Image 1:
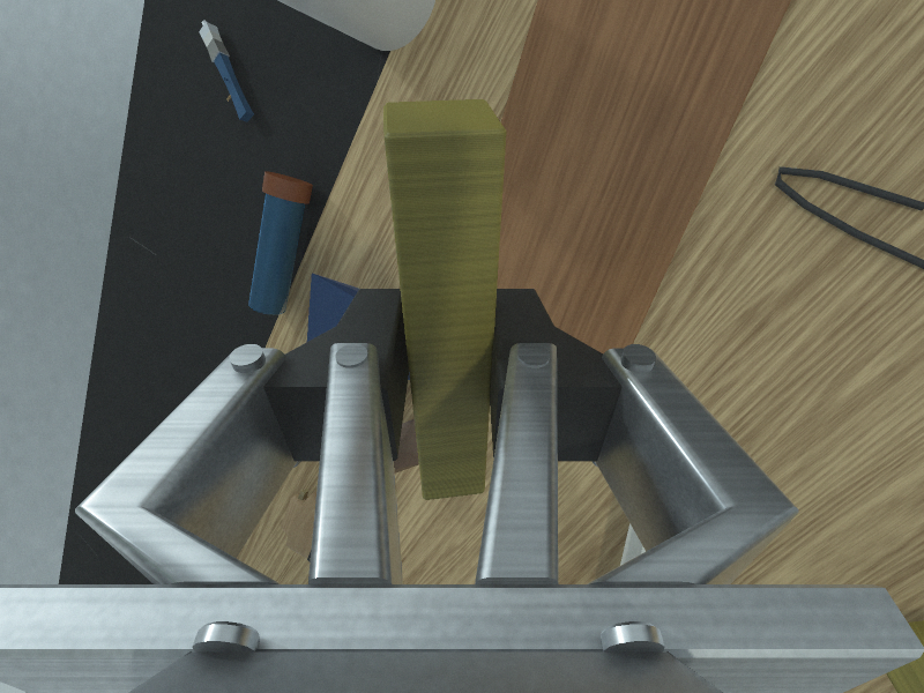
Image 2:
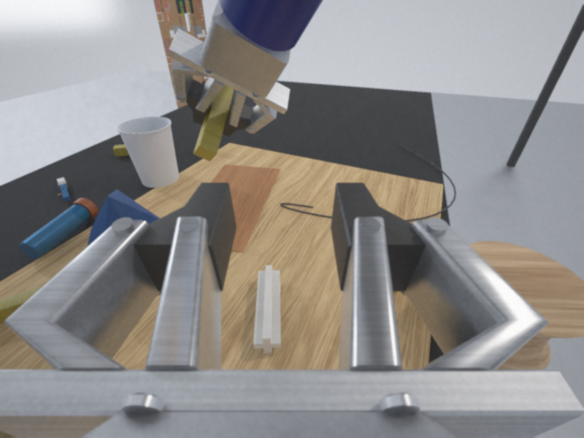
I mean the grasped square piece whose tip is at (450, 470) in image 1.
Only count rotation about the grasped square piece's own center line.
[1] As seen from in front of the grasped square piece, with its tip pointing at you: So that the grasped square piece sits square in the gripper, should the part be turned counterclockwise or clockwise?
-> Counterclockwise
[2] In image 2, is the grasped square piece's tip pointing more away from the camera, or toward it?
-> Toward
